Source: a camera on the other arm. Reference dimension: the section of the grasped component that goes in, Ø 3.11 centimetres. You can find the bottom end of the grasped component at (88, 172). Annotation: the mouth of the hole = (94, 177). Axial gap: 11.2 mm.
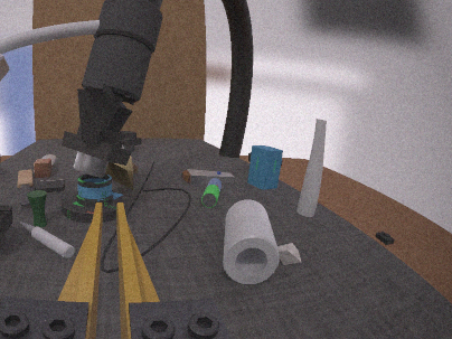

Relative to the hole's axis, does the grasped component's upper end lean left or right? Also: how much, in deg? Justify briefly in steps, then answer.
Leading end at (88, 172)
20 mm back along its center line: (94, 152)
If it were straight, that would be at (87, 152)
The difference has a component of 6.7 px right
At about 1.05 px/mm, that's 6.7 / 1.05 = 6.4 mm
Its upper end leans asin(6.4 / 20) = 19° that way, so its leading end points left
Final answer: 19 deg right
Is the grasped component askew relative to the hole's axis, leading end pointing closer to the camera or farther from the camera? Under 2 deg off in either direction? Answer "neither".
Closer
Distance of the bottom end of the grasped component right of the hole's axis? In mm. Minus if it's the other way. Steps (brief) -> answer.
Leading end at (88, 172), hole at (94, 177)
Gap along the axis ≈ 11.2 mm
Pushed straight in, it lands at (88, 183)
Its miss has a component of 6.0 px left
Scale that way ≈ 0.98 px/mm
Offset = 6.0 / 0.98 = 6.1 mm
Final answer: -6.1
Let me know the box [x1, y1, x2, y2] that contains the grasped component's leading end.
[73, 167, 102, 177]
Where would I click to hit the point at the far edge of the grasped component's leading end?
(87, 170)
